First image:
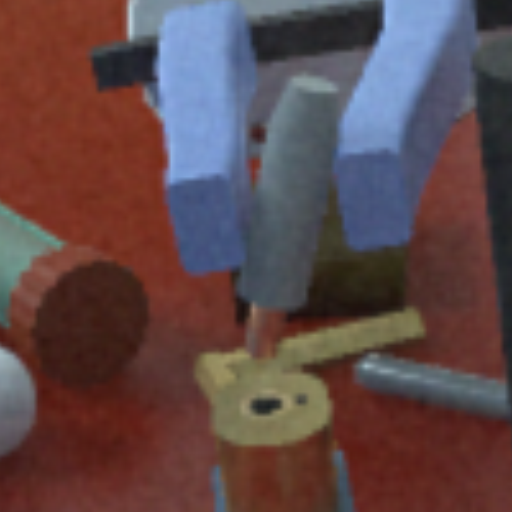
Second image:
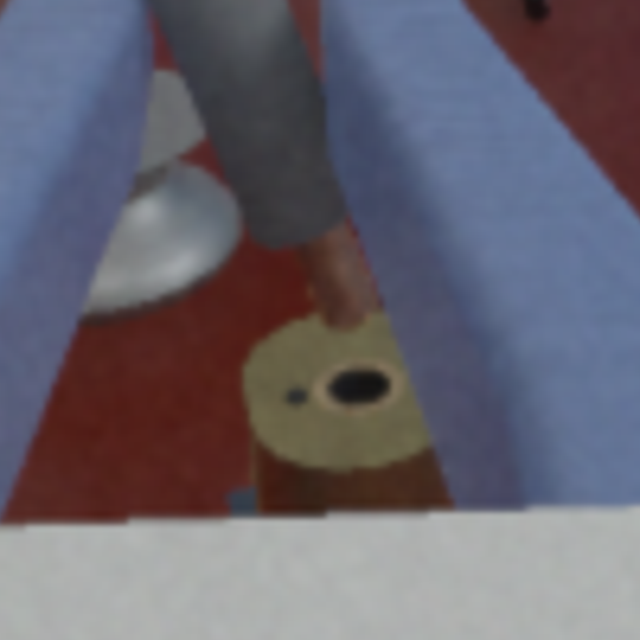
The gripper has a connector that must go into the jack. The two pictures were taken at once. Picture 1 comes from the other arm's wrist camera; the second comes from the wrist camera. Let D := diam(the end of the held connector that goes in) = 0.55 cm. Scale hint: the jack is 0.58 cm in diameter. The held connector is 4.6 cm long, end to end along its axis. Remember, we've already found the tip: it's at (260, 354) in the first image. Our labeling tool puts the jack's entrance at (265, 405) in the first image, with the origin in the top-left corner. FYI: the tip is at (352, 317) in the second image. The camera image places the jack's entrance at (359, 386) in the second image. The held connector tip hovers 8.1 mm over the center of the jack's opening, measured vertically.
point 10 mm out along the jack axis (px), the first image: (258, 350)
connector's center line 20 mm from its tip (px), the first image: (282, 241)
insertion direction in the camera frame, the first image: [0.04, 0.86, 0.51]
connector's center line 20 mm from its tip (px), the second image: (268, 120)
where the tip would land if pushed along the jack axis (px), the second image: (361, 400)
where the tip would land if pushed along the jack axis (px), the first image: (265, 399)

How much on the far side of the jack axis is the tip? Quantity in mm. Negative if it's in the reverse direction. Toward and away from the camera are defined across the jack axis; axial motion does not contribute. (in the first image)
2

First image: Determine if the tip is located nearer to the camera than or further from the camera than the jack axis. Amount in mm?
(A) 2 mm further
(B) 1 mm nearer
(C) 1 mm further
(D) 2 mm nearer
A

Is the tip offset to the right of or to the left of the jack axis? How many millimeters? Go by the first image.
0 mm

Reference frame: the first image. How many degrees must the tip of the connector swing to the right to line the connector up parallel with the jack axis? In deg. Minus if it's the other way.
16

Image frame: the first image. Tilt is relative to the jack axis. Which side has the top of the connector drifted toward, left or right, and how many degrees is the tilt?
Right, 16°

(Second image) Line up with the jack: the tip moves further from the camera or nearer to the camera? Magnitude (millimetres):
2 mm further

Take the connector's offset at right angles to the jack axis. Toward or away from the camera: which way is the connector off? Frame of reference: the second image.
Toward the camera
